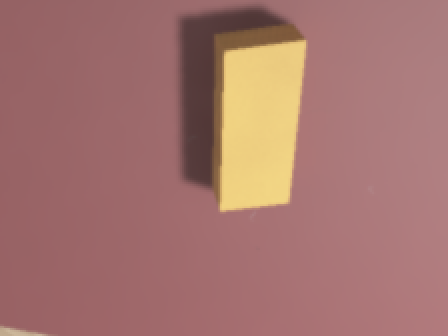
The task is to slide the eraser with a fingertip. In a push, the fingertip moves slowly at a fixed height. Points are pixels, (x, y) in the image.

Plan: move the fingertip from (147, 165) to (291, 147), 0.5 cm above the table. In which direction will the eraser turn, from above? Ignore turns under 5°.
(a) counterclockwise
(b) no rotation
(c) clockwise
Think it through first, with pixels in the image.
In the image, it goes mostly right.
The center of mass is at (254, 123).
The push's line passes below the center of mass.
Pushing right, below the center of mass, turns it counterclockwise.
Answer: a
